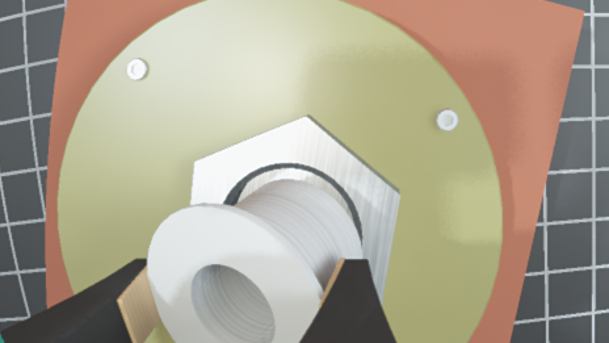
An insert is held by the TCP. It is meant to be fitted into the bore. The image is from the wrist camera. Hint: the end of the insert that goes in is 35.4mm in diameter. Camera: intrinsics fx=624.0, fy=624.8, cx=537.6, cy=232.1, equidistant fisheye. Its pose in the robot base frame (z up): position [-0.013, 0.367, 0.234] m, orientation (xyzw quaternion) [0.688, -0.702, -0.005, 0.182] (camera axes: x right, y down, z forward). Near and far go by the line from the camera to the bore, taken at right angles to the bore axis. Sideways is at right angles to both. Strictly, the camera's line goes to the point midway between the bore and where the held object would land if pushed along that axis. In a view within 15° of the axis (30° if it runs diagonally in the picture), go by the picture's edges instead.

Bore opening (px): (288, 237)
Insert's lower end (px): (299, 244)
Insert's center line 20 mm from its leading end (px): (259, 283)
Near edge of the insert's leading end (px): (319, 187)
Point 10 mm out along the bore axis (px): (283, 248)
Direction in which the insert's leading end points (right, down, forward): [0.15, -0.42, 0.89]
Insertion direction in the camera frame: [-0.25, -0.26, 0.93]
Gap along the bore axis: 7.7 mm
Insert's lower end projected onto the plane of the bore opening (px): (303, 236)
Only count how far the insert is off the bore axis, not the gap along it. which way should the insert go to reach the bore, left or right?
left
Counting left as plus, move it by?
3.5 mm
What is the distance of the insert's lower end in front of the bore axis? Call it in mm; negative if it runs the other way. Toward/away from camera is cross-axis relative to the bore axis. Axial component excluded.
2.1
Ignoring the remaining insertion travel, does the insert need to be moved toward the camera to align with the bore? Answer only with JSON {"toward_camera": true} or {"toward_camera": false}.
{"toward_camera": false}
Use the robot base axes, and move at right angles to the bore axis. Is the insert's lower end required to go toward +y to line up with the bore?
Yes
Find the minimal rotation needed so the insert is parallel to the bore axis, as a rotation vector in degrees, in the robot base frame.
[23, 10, 0]
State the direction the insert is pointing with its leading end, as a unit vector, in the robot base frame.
[0.17, -0.39, -0.90]
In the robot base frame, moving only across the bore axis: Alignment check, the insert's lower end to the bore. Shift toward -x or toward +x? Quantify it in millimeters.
-x, 0.1 mm
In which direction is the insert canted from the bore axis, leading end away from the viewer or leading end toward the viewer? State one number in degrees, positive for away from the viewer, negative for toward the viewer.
-21
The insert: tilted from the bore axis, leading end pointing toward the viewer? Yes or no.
Yes
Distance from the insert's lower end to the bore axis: 4.0 mm
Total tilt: 25°
